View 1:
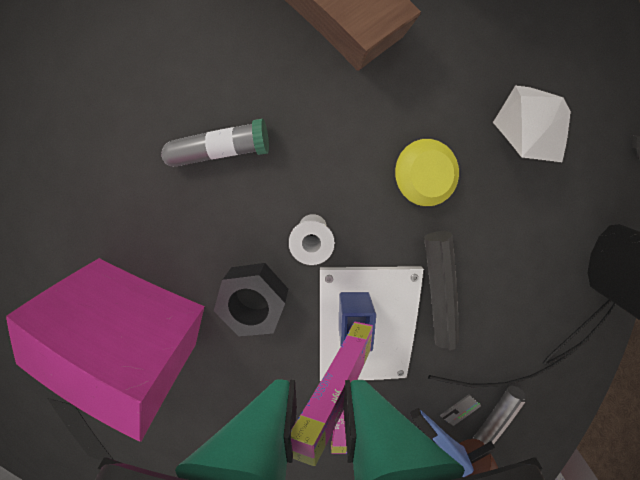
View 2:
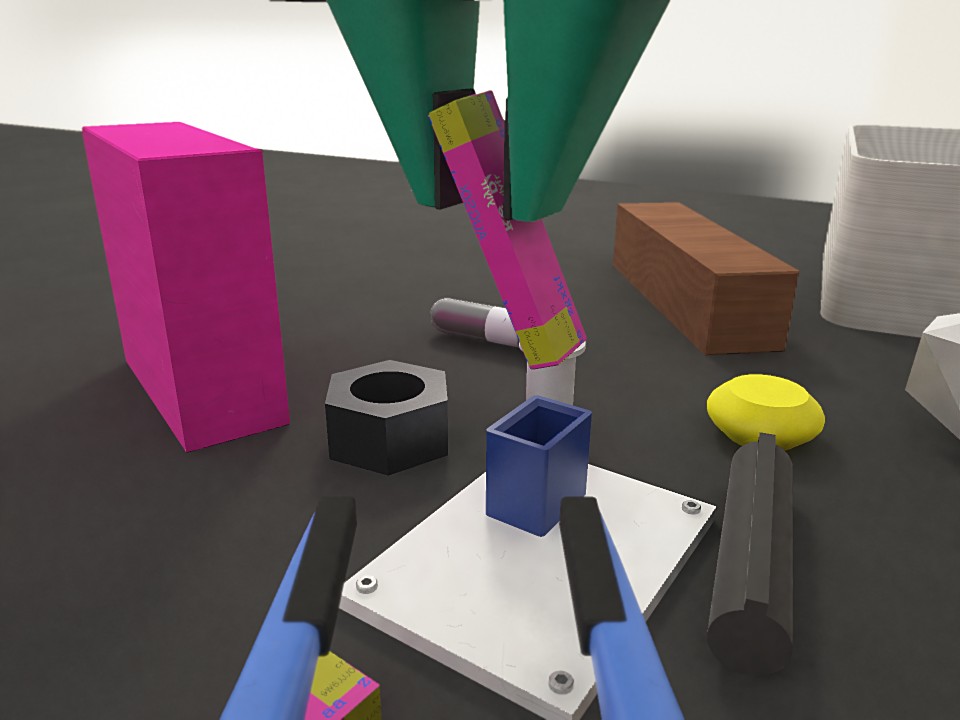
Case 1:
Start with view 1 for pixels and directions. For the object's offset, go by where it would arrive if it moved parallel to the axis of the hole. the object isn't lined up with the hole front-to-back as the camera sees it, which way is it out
forward, toward the camera

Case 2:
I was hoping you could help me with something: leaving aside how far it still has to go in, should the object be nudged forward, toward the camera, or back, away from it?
back

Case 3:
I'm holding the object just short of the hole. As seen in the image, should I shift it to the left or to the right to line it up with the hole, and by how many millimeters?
To the left, 2.1 mm

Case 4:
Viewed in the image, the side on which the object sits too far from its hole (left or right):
Right

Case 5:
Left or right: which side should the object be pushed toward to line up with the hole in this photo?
left

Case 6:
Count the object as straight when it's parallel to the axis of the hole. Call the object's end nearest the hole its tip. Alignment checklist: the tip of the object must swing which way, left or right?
left

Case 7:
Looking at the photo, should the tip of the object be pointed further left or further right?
It should be pointed further left.
